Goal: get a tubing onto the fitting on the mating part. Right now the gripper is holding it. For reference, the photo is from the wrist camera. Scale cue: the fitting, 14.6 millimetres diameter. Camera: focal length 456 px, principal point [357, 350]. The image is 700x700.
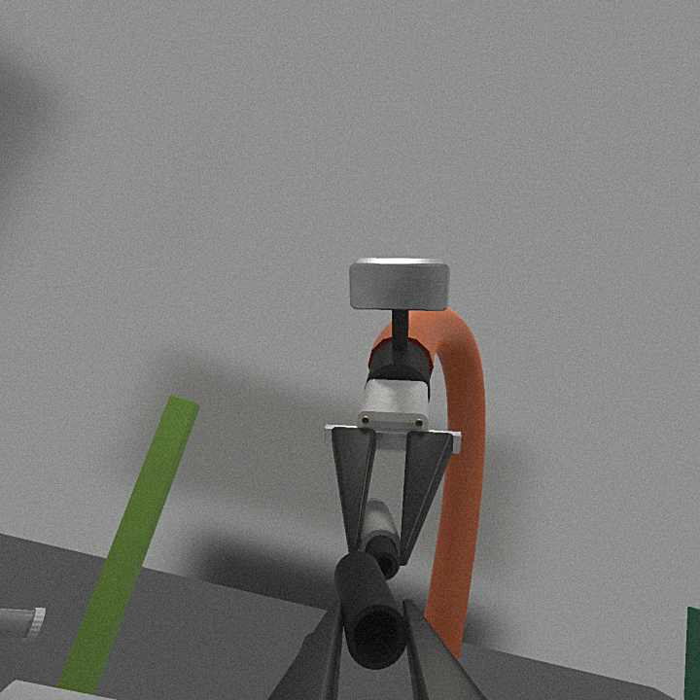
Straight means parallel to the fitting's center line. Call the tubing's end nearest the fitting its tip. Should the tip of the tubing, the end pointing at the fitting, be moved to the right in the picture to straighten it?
Yes
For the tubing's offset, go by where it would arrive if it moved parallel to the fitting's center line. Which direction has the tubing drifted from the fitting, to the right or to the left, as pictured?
It has drifted to the left.
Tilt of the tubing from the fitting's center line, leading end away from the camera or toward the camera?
toward
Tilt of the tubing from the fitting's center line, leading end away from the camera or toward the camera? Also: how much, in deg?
2.2° toward
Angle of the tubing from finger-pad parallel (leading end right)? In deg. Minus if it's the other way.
-8.5
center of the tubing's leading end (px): [357, 574]
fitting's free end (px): [384, 566]
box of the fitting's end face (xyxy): [370, 552, 397, 580]
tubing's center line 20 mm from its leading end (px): [364, 596]
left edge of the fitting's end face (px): [370, 568]
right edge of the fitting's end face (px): [397, 564]
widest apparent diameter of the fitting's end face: 28 px
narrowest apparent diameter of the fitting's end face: 27 px
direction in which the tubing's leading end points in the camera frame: [-0.13, 0.09, 0.99]
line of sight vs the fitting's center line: 19.2°
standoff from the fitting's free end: 4.3 mm
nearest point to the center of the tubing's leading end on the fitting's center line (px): [385, 570]
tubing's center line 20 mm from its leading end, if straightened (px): [358, 595]
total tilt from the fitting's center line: 6.4°
